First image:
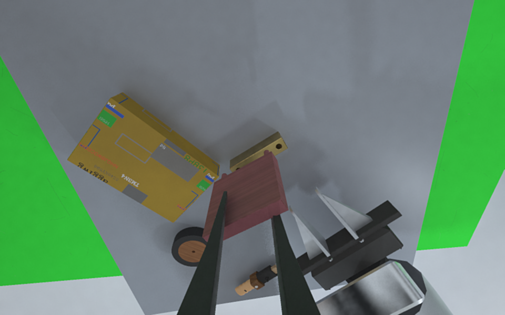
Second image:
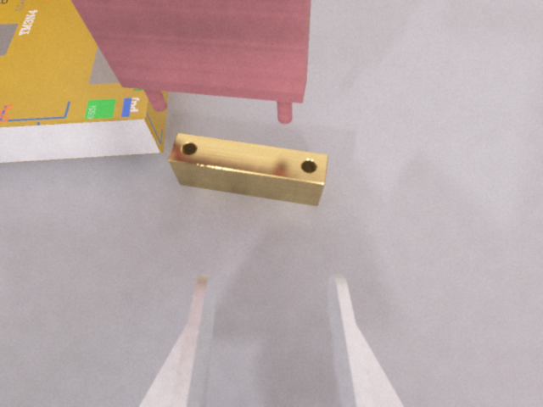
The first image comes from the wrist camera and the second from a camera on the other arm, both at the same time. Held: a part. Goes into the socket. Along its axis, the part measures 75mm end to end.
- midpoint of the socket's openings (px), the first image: (258, 158)
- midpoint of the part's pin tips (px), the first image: (245, 163)
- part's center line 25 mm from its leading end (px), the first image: (244, 179)
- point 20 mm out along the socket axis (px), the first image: (260, 169)
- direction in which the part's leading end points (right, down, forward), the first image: [-0.01, -0.47, 0.88]
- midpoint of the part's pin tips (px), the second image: (221, 113)
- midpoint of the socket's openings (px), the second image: (248, 157)
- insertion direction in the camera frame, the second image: [-0.01, 0.46, 0.89]
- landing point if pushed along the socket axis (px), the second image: (225, 135)
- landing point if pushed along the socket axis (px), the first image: (244, 158)

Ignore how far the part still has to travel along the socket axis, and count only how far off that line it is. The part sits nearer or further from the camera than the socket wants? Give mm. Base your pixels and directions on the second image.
Further, 11.0 mm.

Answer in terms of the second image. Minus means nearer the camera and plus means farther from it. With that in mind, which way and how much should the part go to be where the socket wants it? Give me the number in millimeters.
-11.0 mm

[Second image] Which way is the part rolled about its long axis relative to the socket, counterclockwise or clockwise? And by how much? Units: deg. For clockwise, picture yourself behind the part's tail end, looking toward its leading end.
0 degrees

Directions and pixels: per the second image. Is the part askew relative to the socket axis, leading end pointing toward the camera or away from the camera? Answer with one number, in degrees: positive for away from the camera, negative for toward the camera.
-1

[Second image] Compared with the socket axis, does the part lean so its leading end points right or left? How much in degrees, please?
4 degrees right

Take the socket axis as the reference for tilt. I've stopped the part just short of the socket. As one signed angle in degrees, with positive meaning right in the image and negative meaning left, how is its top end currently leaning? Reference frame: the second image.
-4°

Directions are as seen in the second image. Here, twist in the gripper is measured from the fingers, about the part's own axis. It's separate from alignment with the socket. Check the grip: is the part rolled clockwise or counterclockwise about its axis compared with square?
counterclockwise
